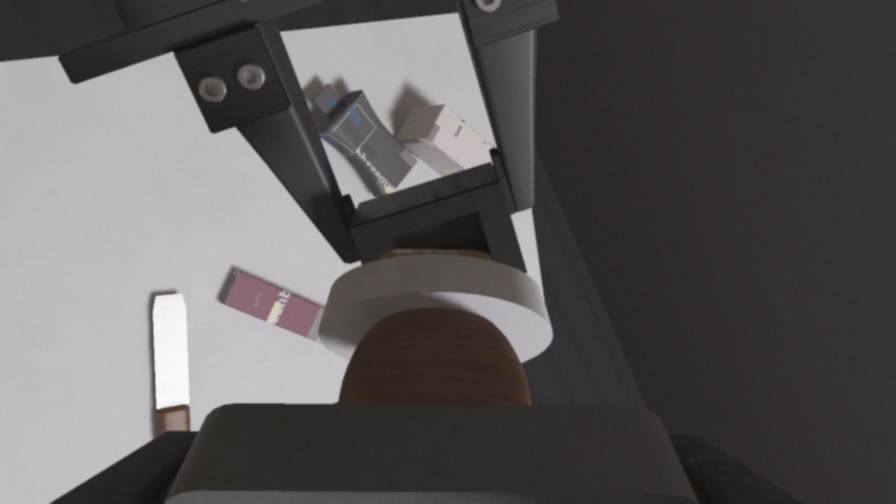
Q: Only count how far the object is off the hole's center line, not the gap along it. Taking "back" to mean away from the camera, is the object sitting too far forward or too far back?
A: too far forward
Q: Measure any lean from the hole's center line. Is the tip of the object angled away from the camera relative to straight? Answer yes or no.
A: no
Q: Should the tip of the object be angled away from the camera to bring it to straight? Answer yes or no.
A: yes
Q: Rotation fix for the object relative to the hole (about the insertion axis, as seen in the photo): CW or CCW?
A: CCW
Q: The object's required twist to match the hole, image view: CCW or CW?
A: CCW
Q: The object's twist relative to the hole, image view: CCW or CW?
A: CW
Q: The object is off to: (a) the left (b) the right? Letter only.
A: a
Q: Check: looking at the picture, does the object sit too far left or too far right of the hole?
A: Too far left
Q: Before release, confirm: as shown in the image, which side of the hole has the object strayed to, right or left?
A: Left
